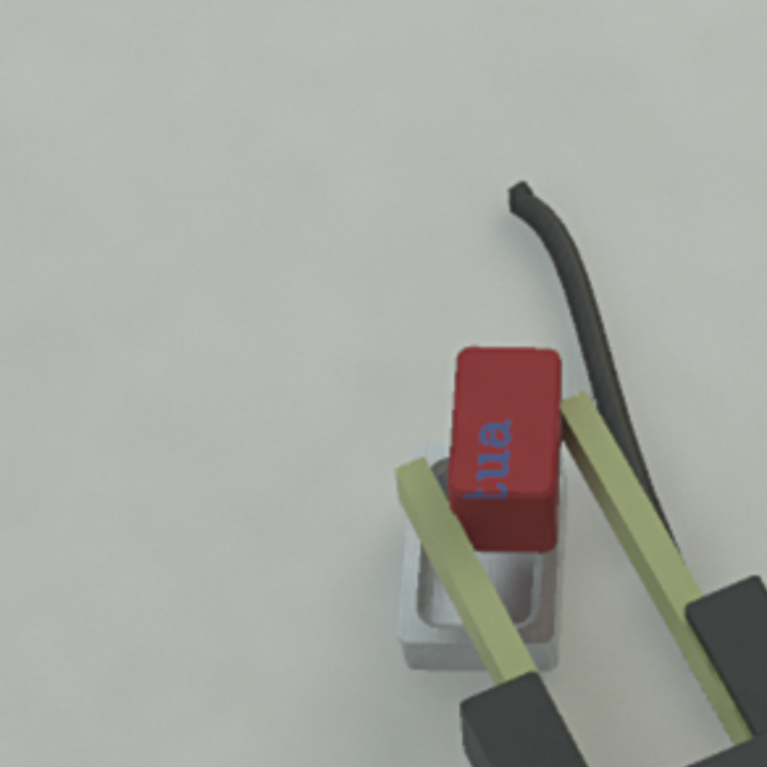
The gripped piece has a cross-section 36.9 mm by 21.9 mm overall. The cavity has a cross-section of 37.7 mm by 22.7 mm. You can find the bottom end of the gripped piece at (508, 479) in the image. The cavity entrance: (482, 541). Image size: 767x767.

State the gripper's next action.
Swing the gripped piece's rear end 4 degrees left and 3 degrees towards the camera, pivoting on its leading end. Move the gripped piece 8.0 mm left and 1.6 mm towards the camera. Then push it straight in.
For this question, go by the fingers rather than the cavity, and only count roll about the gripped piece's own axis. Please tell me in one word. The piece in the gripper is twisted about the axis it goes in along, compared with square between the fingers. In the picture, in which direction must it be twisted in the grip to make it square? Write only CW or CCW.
CCW
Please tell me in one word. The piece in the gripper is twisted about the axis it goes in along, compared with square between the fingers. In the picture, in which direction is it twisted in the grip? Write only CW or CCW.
CW
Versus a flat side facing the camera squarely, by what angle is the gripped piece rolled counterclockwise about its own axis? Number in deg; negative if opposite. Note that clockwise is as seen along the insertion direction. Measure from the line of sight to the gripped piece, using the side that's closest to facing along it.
-5
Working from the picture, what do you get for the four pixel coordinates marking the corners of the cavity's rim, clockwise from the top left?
(436, 464), (538, 465), (529, 620), (423, 619)
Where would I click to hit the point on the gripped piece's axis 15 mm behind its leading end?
(506, 441)
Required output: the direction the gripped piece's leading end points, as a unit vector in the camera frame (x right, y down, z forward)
[-0.03, 0.58, 0.82]
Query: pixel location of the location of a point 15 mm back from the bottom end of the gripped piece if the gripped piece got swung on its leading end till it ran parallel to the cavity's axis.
(502, 445)
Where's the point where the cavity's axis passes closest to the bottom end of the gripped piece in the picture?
(472, 493)
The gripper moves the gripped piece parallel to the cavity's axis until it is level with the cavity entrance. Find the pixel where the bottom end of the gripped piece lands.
(516, 527)
